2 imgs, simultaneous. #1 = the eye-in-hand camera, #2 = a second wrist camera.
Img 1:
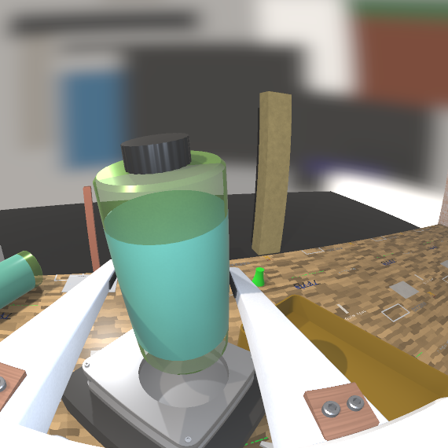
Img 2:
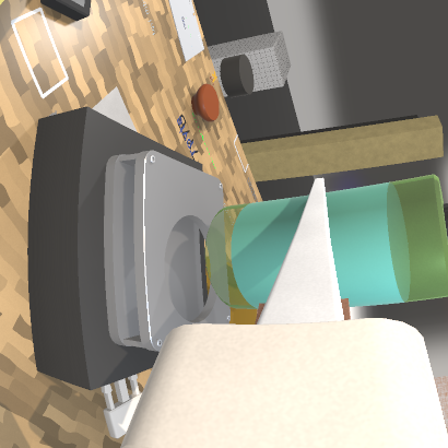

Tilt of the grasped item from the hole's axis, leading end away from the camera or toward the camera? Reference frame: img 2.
away
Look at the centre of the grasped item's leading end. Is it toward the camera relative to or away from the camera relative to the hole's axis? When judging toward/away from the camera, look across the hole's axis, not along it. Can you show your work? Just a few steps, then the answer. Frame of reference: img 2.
Img 2: leading end at [234, 257], hole at [195, 268]
Img 1: leading end at [183, 339], hole at [183, 370]
Let g be the gap along the axis, d the offset away from img 2's camera, and s the offset downward in img 2
s ≈ -6.7 mm
In img 2 it looks 23.6 mm out along the axis: 0.87 g + 0.5 d + 0.01 s = 23.6
In img 1 it looks -0.5 mm across the axis (right is positive): 0.61 d + 0.8 s = -0.5
Solving: g = 22.6 mm, d = 8.0 mm
Answer: away
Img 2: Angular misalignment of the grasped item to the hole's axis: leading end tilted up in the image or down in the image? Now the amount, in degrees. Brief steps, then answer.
Leading end at [234, 257]
50 mm back along its center line: [313, 251]
If it were straight, that would be at [317, 252]
The difference has a component of 0.3 px up in the image
At about 1.81 px/mm, that's 0.3 / 1.81 = 0.2 mm
Its tail end leans asin(0.2 / 50) = 0° that way
Answer: 0 degrees
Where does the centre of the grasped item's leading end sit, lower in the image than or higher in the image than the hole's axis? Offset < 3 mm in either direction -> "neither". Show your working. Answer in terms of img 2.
Leading end at [234, 257], hole at [195, 268]
Gap along the axis ≈ 22.8 mm
Pushed straight in, it lands at [200, 257]
Its miss has a component of 11.0 px up in the image
Scale that way ≈ 1.64 px/mm
Offset = 11.0 / 1.64 = 6.7 mm
Answer: higher
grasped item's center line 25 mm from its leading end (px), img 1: [179, 315]
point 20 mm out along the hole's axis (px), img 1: [184, 352]
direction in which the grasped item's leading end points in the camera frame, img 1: [0.12, 0.89, 0.43]
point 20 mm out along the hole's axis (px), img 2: [225, 268]
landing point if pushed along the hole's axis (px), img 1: [183, 360]
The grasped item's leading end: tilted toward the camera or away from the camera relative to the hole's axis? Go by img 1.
away
